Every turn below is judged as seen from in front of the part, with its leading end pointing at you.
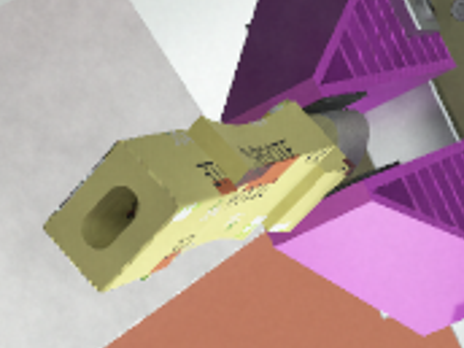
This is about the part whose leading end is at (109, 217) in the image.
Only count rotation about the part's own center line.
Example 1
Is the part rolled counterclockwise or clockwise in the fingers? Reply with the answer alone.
counterclockwise
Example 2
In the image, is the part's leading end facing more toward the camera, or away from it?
toward
